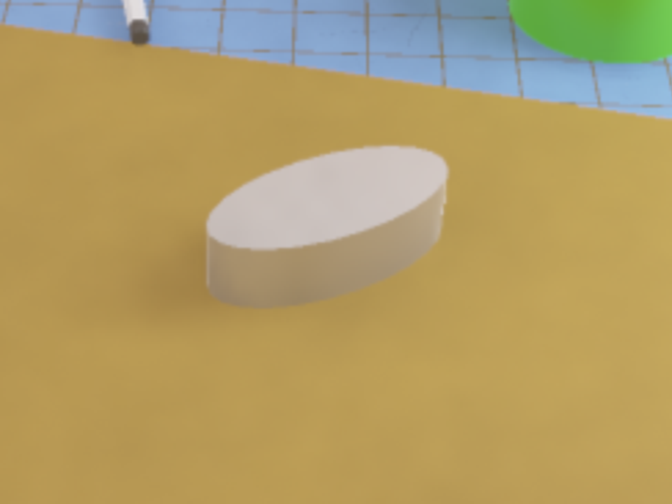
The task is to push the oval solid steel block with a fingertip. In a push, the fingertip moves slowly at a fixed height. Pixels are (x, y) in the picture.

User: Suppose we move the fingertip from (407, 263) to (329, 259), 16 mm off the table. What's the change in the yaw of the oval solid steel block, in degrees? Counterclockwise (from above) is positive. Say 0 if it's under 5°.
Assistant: -16
